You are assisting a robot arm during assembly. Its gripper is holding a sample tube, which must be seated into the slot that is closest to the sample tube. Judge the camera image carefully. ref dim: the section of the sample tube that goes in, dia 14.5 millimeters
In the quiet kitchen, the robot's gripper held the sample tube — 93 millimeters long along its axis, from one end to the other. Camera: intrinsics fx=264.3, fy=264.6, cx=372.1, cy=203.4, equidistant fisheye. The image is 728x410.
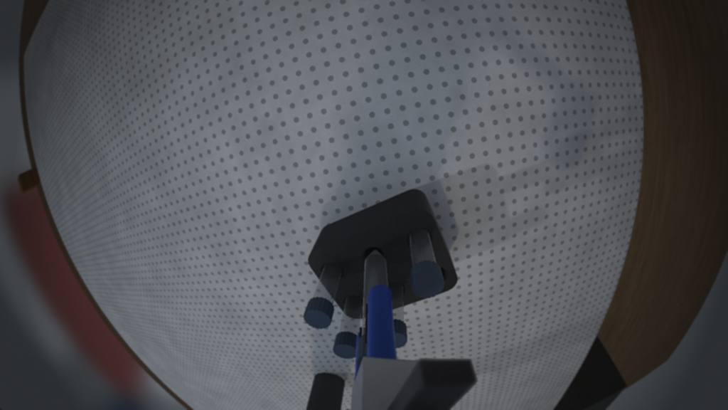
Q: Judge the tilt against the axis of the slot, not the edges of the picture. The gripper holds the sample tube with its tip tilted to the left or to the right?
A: The tip is tilted to the left.

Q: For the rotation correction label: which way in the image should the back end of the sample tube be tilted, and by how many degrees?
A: Left, 4°

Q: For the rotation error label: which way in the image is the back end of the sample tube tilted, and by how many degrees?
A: Right, 4°

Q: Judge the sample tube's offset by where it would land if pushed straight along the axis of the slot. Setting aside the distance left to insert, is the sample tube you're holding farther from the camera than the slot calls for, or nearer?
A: Nearer

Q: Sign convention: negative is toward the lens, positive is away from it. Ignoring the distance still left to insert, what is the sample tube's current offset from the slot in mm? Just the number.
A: -4
